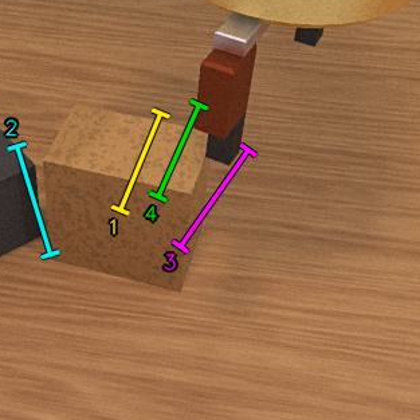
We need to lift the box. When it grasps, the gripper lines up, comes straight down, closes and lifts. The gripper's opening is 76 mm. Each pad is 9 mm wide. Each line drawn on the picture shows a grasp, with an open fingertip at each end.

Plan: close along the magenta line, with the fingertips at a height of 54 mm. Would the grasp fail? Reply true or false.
true
